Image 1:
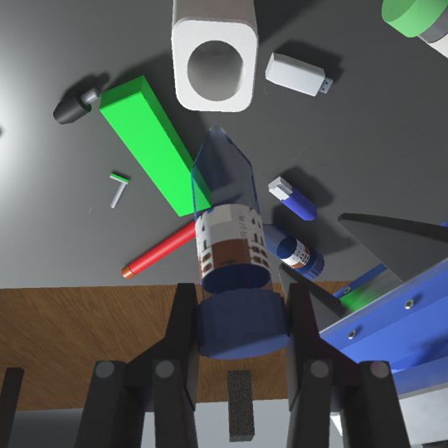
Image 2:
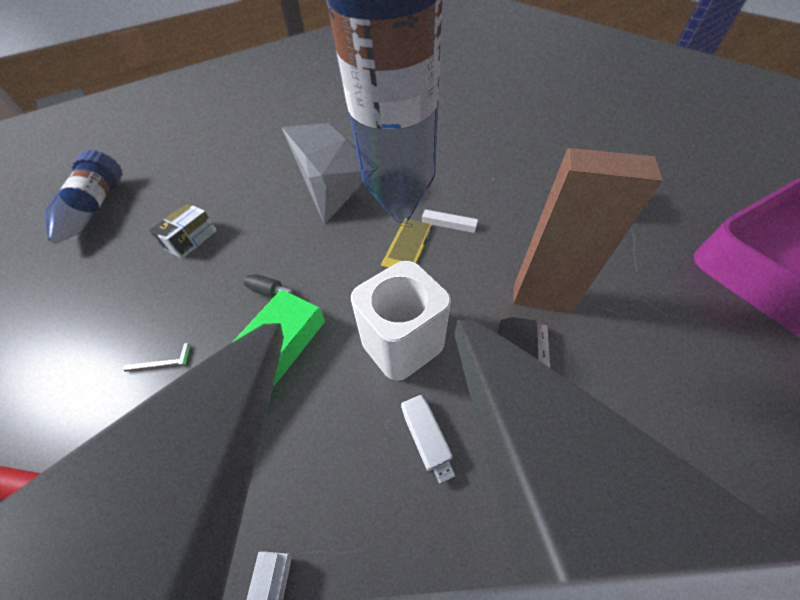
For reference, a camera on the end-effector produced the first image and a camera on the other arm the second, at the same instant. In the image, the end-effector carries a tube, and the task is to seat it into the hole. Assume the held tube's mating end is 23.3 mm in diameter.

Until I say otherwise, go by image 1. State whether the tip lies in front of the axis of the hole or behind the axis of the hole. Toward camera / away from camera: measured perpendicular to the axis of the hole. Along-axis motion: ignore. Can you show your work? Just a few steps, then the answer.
Image 1: tip at [216, 132], hole at [216, 73]
Image 2: tip at [402, 217], hole at [399, 298]
Let g be the gap along the axis, d the offset away from image 1's camera, and s the offset to the right in image 1
s ≈ -1.0 mm
In image 1 it looks 19.2 mm out along the axis: 0.49 g + 0.87 d = 19.2
In image 2 it looks 29.6 mm out along the axis: 0.59 g - 0.5 d - 0.64 s = 29.6
Solving: g = 45.9 mm, d = -3.8 mm
Answer: In front
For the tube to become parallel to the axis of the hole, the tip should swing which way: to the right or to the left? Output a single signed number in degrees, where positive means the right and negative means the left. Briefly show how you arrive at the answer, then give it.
Tip at [216, 132]
50 mm back along its center line: [230, 241]
If it were straight, that would be at [219, 232]
The difference has a component of 10.6 px to the right
At about 2.95 px/mm, that's 10.6 / 2.95 = 3.6 mm
Its rear end leans asin(3.6 / 50) = 4° that way, so its tip points to the left
Answer: +4
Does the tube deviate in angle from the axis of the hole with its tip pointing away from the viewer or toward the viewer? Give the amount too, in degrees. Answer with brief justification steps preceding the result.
Tip at [216, 132]
50 mm back along its center line: [230, 241]
If it were straight, that would be at [219, 232]
The difference has a component of 9.6 px away from the viewer
At about 1.9 px/mm, that's 9.6 / 1.9 = 5.1 mm
Its rear end leans asin(5.1 / 50) = 6° that way, so its tip points toward the viewer
Answer: 6° toward
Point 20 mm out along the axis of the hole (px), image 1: [217, 100]
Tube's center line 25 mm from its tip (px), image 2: [397, 160]
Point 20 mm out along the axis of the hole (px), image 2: [398, 270]
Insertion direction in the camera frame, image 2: [0.03, 0.58, 0.81]
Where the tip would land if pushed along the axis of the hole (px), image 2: [404, 292]
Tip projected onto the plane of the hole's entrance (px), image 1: [213, 63]
